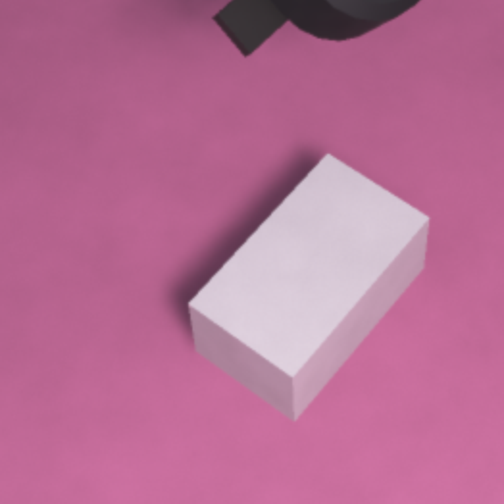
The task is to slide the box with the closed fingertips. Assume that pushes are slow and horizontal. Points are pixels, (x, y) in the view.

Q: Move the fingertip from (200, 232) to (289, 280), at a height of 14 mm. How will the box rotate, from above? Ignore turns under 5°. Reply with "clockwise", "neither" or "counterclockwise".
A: neither
